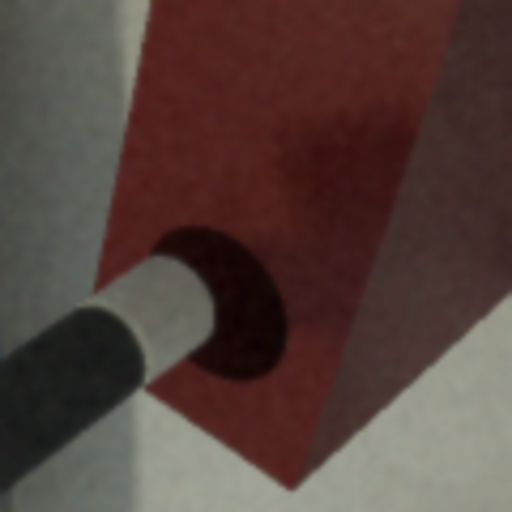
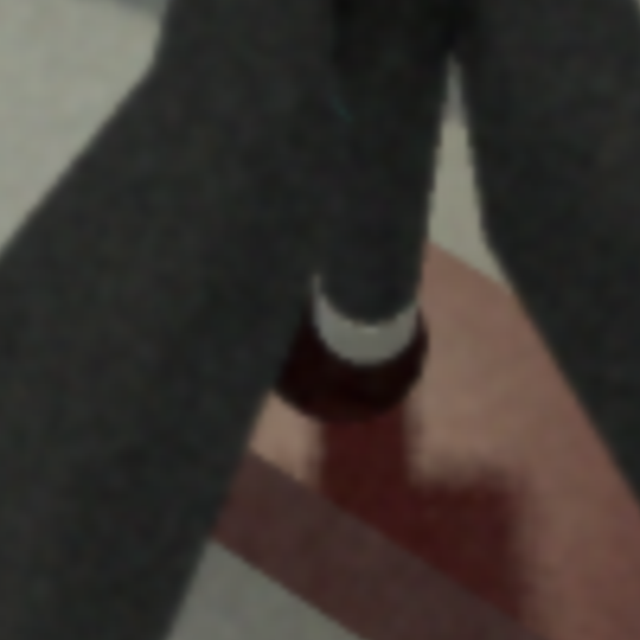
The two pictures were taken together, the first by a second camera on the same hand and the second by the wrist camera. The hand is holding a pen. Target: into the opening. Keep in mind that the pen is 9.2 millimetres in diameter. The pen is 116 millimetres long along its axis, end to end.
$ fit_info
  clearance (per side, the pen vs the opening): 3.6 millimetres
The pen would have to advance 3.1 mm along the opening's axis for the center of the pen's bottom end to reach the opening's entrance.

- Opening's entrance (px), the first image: [215, 304]
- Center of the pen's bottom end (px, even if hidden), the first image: [179, 297]
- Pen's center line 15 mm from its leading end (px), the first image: [81, 368]
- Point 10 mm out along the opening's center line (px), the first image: [153, 350]
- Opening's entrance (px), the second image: [341, 342]
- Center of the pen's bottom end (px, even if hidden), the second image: [366, 319]
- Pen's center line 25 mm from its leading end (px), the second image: [374, 222]
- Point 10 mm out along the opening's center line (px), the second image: [344, 307]
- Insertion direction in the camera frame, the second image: [0.00, 0.56, 0.83]
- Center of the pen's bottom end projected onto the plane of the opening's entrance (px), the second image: [365, 330]
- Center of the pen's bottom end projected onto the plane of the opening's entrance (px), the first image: [198, 283]
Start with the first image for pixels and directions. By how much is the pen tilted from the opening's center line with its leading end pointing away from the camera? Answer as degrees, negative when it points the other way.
0
